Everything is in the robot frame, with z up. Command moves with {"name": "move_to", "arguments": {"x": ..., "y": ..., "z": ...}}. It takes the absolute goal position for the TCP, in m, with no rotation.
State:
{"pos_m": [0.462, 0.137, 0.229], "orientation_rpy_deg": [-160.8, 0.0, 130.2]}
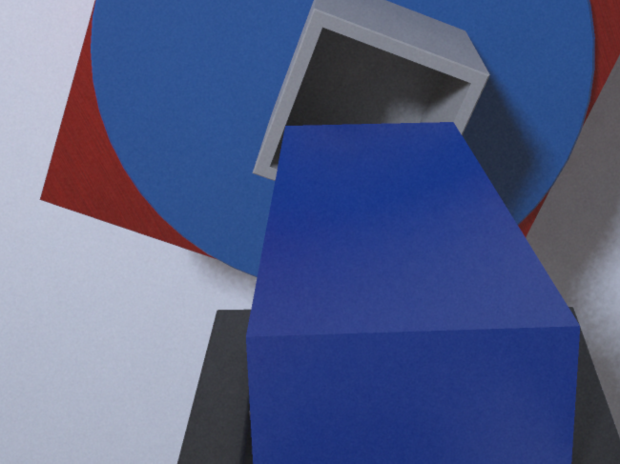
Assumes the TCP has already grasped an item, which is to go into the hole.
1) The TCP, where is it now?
[0.462, 0.137, 0.229]
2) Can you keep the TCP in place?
{"name": "move_to", "arguments": {"x": 0.462, "y": 0.137, "z": 0.229}}
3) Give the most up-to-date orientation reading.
[-160.8, 0.0, 130.2]
